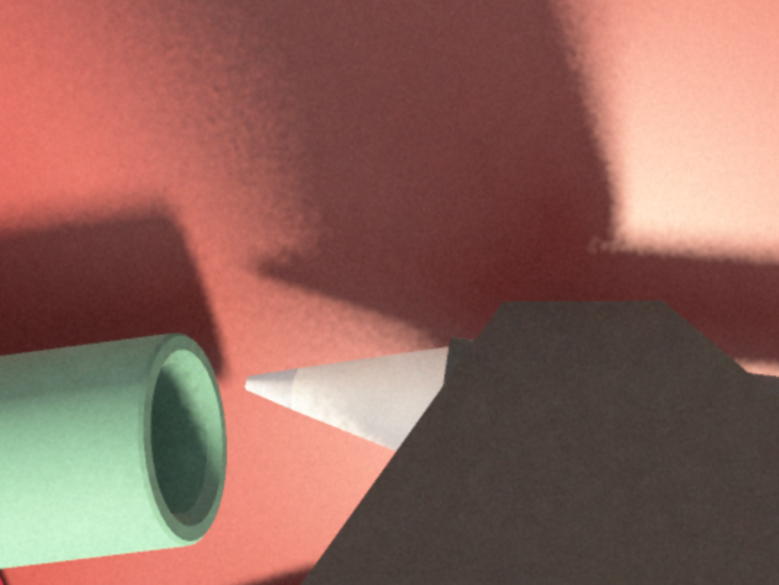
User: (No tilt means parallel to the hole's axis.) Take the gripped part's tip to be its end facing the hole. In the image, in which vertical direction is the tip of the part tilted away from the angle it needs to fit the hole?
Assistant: Up
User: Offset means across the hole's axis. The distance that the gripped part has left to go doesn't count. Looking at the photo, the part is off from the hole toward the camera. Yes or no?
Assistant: No
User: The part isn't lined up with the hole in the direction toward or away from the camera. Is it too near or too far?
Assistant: Too far
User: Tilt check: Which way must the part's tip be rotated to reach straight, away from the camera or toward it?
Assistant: The tip must be rotated 4° away from the camera.
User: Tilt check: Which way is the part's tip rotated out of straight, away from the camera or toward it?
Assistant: The tip is rotated 4° toward the camera.
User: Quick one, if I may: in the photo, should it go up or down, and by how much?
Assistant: Down, 5.2 mm
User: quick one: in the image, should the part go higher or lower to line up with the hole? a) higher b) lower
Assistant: b
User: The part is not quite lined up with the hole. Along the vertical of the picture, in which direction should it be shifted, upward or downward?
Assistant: Downward
